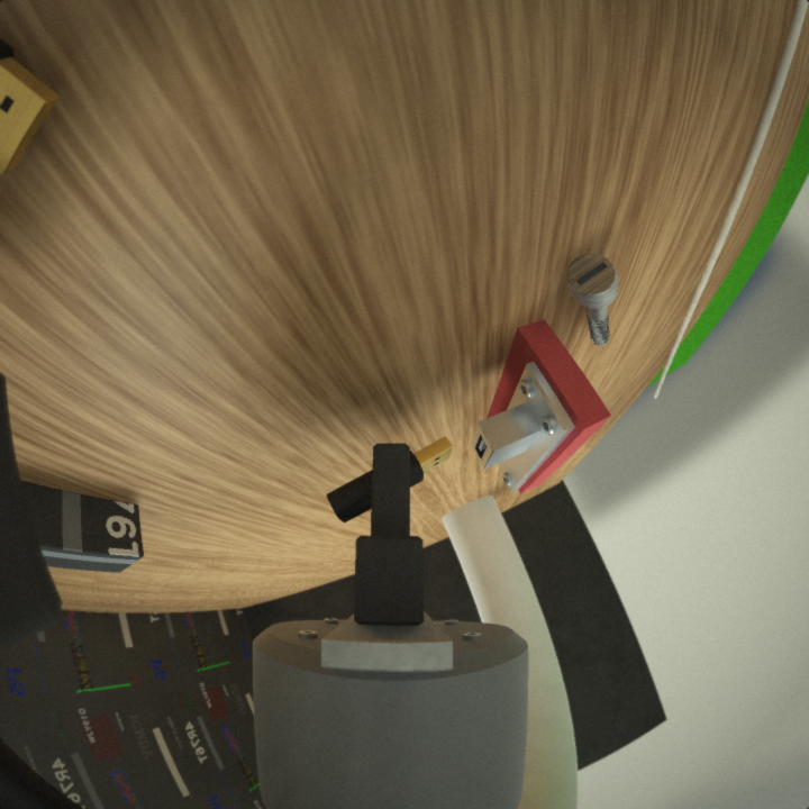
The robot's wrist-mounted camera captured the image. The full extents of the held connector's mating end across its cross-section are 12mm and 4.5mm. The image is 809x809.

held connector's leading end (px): (447, 447)
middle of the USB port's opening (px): (480, 447)
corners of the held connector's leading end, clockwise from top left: (445, 435), (453, 446), (450, 458), (443, 448)
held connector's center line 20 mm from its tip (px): (395, 477)
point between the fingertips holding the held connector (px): (392, 462)
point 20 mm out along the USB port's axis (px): (426, 469)
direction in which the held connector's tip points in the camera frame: [0.87, -0.46, 0.19]
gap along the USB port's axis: 1.0 cm
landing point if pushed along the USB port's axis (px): (475, 436)

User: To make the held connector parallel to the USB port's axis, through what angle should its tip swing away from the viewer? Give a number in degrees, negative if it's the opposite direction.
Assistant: -2

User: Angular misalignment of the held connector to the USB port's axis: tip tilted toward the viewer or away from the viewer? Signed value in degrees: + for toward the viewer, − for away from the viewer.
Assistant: -2

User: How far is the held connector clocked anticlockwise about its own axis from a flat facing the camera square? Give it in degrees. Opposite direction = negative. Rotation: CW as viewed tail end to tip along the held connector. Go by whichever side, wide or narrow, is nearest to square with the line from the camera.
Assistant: 15

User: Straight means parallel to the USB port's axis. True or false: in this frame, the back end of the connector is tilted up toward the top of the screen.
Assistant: False

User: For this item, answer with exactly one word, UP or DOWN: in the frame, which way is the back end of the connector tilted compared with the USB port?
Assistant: DOWN
